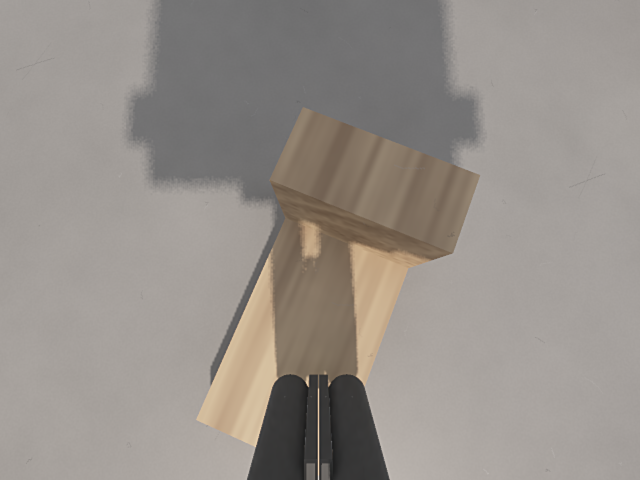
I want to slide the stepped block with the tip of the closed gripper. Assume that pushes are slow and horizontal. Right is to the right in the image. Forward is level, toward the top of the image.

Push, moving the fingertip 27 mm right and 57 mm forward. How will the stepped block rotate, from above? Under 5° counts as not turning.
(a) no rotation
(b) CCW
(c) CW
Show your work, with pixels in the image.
The push goes from (318, 405) to (405, 207).
In the image, it goes mostly up.
The center of mass is at (333, 274).
The push's line passes right of the center of mass.
Pushing up, right of the center of mass, turns it counterclockwise.
Answer: b

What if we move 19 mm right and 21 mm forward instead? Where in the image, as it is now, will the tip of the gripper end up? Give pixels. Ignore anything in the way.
(384, 329)
